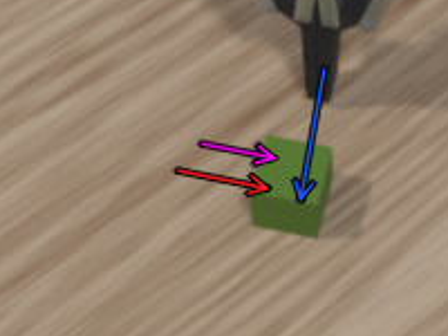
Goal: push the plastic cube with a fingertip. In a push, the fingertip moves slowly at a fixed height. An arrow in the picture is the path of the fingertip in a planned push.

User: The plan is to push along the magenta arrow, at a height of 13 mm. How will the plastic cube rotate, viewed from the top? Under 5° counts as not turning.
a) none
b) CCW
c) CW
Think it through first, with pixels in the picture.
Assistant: The push goes from (201, 143) to (273, 157).
In the picture, it goes mostly right.
The center of mass is at (292, 187).
The push's line passes above the center of mass.
Pushing right, above the center of mass, turns it clockwise.
Answer: c
